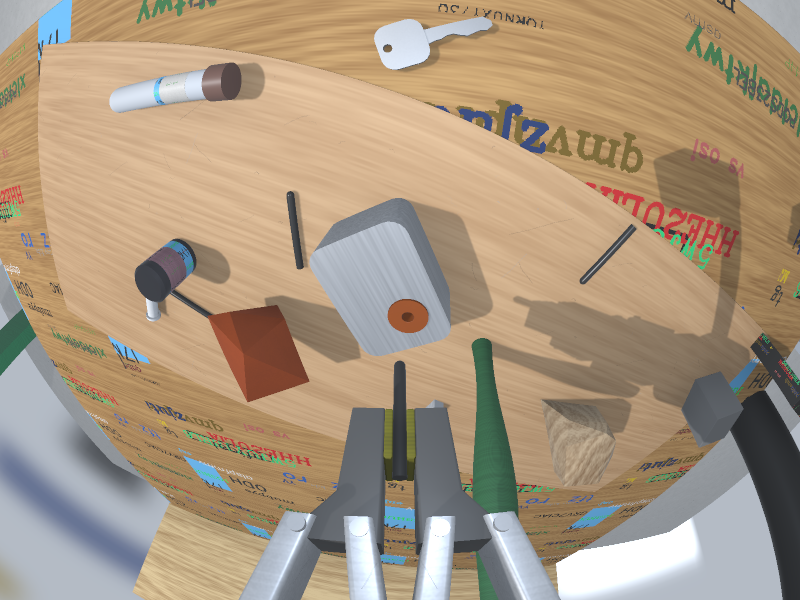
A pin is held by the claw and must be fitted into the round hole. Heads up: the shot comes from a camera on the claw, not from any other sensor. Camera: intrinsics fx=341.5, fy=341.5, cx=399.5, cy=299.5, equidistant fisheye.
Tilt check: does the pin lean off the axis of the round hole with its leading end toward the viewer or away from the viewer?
Toward
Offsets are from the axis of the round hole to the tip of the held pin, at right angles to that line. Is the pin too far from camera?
No
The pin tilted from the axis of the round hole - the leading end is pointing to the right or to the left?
Left
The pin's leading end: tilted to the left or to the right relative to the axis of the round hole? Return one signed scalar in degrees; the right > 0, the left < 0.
-6.1
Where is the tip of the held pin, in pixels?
[399, 362]
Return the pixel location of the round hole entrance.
[407, 317]
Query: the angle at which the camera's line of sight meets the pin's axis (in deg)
47.9°
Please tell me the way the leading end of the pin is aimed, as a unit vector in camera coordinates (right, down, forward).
[0.00, -0.61, 0.79]
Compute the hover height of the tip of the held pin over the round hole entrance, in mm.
38.5 mm
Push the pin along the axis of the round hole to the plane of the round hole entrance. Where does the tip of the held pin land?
[408, 301]
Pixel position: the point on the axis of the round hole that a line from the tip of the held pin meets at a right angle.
[399, 378]
